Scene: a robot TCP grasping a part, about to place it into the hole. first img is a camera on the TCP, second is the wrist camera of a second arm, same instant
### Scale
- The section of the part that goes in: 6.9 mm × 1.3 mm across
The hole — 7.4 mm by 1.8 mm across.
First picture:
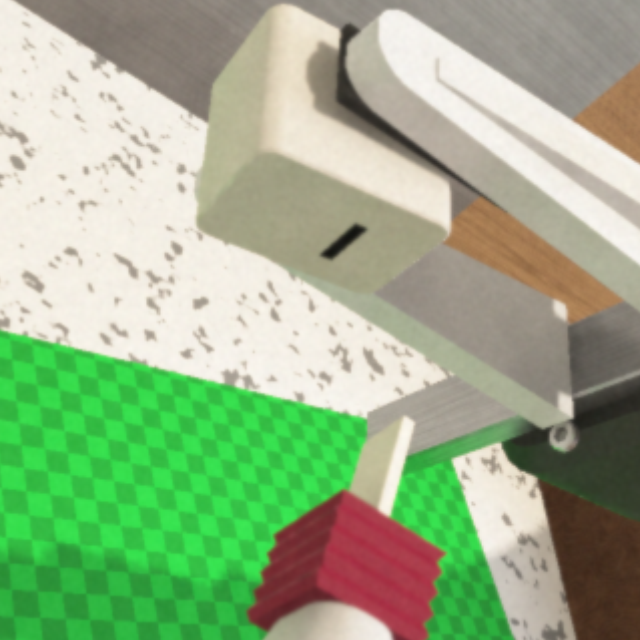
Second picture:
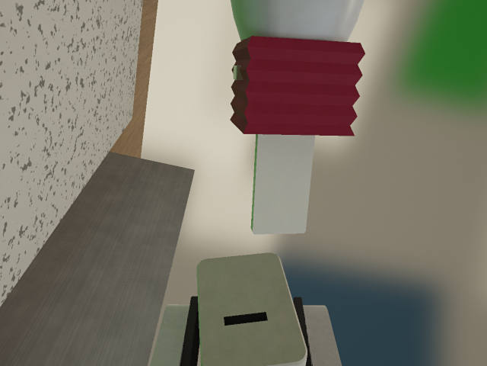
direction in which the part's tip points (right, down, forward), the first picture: [0.28, -0.74, 0.61]
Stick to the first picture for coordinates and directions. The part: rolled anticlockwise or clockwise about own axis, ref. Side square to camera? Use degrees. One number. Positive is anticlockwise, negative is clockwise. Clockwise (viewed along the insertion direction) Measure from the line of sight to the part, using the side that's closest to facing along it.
-27
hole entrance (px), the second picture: (245, 318)
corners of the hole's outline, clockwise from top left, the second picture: (223, 316), (265, 311), (267, 320), (224, 325)
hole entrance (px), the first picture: (343, 242)
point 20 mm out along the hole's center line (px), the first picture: (335, 405)
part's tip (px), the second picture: (278, 232)
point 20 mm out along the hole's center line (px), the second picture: (245, 230)
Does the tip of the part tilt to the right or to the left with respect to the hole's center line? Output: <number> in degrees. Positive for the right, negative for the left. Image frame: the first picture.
+12
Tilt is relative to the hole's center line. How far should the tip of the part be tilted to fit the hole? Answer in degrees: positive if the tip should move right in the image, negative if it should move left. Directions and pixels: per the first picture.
-12°
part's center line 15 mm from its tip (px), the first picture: (352, 558)
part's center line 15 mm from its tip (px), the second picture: (287, 113)
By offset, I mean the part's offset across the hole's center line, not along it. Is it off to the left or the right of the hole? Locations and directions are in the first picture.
right
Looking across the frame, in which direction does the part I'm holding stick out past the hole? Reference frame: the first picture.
To the right.
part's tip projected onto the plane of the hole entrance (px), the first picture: (393, 240)
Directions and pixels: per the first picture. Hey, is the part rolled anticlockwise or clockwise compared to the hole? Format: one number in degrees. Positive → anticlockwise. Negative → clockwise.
+1
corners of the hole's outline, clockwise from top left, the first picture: (318, 255), (355, 223), (368, 228), (331, 260)
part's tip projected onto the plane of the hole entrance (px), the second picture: (270, 338)
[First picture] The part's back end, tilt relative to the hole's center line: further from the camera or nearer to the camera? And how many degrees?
nearer, 14°
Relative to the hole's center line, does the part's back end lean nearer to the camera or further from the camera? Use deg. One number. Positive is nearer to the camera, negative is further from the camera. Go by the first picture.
+14
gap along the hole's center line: 23 mm
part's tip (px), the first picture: (388, 432)
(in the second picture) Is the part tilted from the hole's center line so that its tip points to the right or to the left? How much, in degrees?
left, 1°
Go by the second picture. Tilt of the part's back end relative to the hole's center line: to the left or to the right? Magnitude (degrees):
right, 1°
